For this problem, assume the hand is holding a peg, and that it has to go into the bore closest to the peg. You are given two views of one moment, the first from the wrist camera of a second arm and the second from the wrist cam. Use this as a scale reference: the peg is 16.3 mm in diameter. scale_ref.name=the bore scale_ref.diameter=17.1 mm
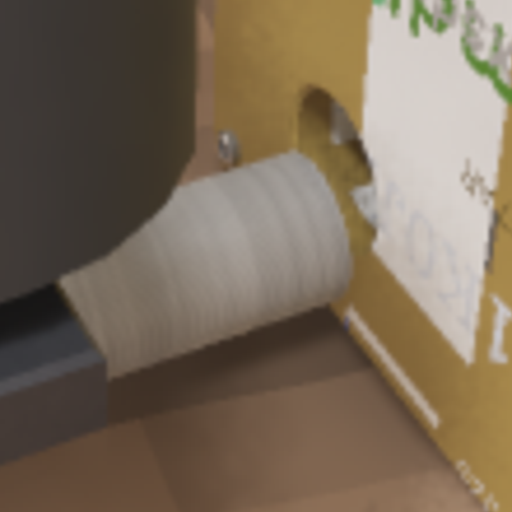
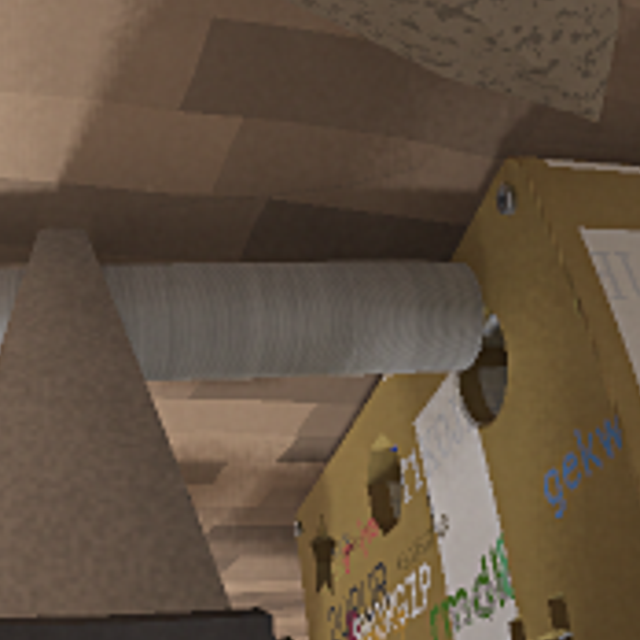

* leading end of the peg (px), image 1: (311, 225)
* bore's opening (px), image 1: (332, 170)
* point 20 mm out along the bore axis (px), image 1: (157, 226)
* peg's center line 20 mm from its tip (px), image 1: (140, 282)
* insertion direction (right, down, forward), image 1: [0.90, -0.23, 0.36]
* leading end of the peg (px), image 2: (459, 316)
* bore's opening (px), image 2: (477, 365)
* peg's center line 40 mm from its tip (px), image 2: (201, 321)
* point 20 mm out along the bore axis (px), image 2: (354, 370)
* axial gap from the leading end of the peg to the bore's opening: 0.001 m
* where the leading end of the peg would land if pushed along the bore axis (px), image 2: (467, 316)
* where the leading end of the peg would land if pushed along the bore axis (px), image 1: (323, 221)
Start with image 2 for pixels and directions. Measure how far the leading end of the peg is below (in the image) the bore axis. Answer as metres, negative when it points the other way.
-0.007
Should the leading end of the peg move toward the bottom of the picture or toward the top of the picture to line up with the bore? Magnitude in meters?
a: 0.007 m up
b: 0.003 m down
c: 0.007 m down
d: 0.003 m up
c
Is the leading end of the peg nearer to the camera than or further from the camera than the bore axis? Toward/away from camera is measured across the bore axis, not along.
further
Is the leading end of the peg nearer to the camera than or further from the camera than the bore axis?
further
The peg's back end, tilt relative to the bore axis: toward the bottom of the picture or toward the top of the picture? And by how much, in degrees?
0°
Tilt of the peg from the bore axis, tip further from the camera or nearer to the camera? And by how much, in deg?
0°
